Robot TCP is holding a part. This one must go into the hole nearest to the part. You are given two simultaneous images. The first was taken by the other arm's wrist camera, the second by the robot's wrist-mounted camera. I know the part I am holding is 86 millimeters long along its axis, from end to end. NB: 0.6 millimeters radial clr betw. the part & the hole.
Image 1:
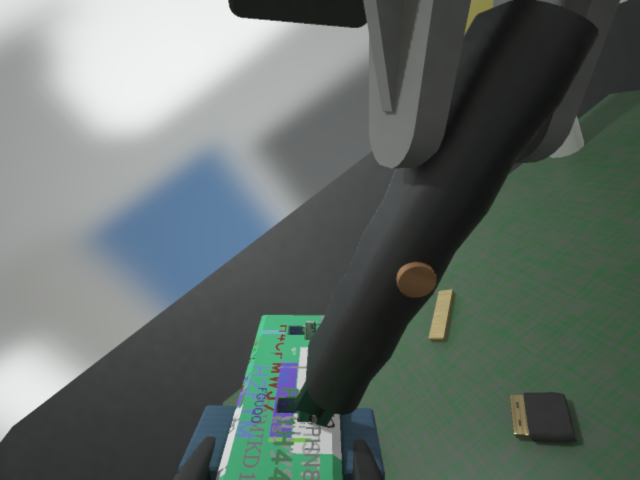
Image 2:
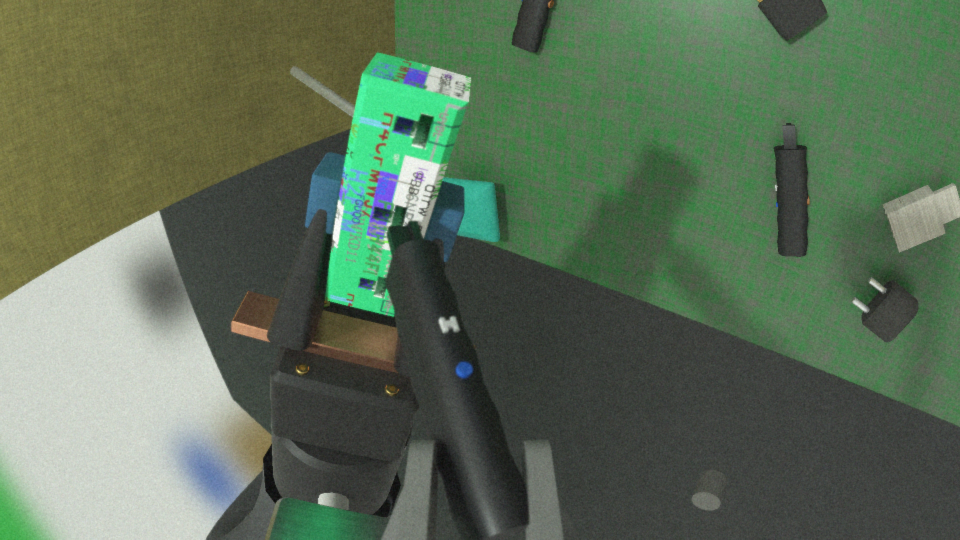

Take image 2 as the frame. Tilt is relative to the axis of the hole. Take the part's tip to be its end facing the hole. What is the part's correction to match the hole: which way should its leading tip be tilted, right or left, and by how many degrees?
Right, 20.7 degrees

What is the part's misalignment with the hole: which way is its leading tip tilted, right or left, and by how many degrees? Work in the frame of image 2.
Left, 20.7 degrees

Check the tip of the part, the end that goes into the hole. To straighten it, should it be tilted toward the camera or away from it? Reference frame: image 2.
Away from it

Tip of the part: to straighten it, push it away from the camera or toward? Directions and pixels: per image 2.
Away

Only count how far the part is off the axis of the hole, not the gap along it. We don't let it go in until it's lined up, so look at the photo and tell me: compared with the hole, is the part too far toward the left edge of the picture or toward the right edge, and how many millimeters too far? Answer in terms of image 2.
Toward the right edge, 4.1 mm

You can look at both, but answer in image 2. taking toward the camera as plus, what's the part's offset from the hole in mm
-2.3 mm

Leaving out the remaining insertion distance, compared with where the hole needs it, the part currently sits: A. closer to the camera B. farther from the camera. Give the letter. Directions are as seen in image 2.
B
